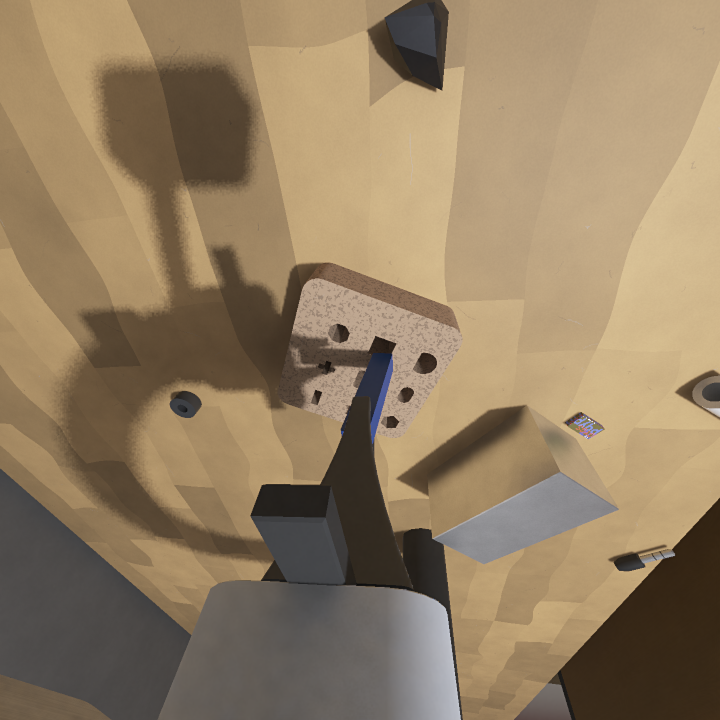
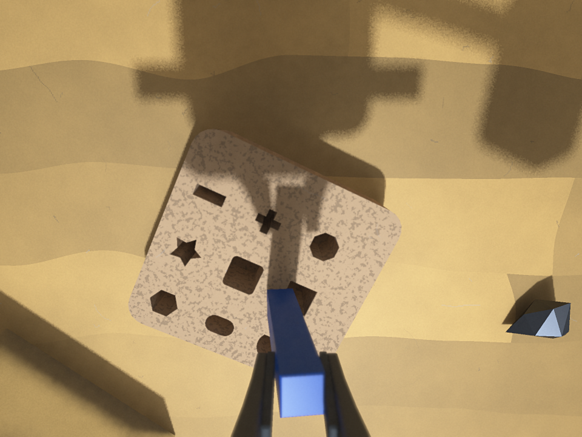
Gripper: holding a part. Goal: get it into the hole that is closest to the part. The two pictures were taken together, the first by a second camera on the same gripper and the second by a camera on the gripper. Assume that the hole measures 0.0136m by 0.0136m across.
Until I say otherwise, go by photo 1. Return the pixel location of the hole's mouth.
x=381, y=348
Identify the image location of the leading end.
x=383, y=361
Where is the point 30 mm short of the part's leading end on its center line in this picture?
x=374, y=387
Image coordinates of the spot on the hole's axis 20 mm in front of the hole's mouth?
x=379, y=367
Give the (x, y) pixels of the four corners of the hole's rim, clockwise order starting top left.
x=375, y=336, x=396, y=343, x=388, y=360, x=367, y=353
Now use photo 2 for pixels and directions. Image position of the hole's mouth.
x=297, y=298
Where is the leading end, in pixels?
x=279, y=301
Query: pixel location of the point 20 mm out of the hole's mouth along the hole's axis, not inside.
x=299, y=320
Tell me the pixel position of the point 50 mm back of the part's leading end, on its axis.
x=292, y=354
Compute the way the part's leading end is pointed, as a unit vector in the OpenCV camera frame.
[-0.12, -0.11, 0.99]
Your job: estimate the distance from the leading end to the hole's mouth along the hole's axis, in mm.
1 mm
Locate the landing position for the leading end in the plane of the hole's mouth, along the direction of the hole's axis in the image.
x=279, y=299
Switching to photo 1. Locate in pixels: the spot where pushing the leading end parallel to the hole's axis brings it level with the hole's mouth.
x=383, y=360
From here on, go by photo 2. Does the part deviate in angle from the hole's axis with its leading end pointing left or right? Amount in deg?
Left, 6 degrees
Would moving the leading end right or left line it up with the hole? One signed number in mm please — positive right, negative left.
8
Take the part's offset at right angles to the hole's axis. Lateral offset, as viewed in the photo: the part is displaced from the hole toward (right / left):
Left
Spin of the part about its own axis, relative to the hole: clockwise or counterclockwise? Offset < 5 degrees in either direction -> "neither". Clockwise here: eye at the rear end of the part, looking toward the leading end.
Counterclockwise
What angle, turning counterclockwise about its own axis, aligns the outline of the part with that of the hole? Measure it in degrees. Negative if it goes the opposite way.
-25
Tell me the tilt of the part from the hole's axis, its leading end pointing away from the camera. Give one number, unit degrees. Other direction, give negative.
6
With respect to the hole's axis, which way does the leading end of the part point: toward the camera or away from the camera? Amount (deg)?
Away, 6 degrees
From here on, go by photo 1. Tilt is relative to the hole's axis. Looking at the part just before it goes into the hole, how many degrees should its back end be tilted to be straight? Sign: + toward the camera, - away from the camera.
-4°
